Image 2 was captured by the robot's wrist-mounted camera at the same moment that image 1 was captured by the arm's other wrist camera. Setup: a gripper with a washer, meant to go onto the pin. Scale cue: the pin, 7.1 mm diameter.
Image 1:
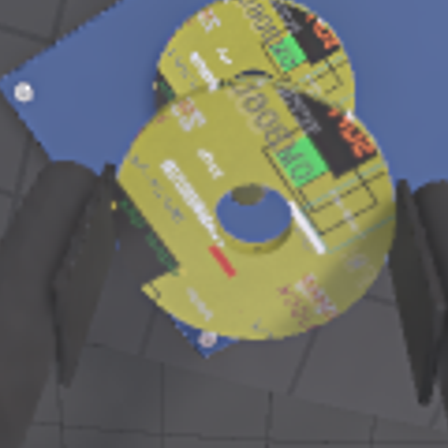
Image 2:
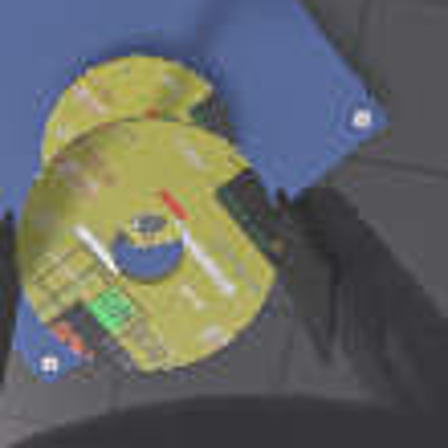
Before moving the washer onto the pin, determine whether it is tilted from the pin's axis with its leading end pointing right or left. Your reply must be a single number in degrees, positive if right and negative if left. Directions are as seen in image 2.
0
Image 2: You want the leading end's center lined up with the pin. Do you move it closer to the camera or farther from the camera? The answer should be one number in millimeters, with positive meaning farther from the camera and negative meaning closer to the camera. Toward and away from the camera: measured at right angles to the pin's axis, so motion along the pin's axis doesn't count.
-1
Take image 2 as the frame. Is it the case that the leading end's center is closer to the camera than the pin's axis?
No
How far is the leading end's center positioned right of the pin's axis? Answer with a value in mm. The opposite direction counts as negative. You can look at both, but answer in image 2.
-2
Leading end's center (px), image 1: (254, 208)
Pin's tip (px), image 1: (247, 190)
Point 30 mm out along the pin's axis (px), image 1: (241, 268)
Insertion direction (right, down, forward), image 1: [0.02, -0.30, 0.95]
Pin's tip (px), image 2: (151, 217)
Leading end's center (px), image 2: (147, 242)
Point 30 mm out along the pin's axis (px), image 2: (160, 268)
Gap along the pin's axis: 11 mm
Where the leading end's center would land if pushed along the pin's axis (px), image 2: (144, 225)
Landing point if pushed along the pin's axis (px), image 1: (255, 183)
